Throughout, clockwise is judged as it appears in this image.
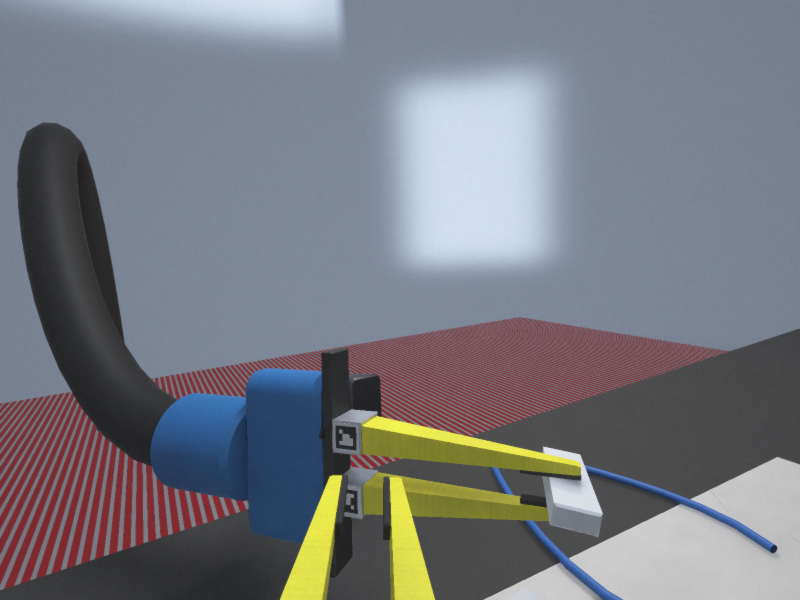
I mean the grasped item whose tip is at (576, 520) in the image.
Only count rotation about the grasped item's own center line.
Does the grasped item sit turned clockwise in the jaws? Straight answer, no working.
Yes

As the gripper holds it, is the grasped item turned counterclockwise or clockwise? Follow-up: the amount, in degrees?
Clockwise, 9°
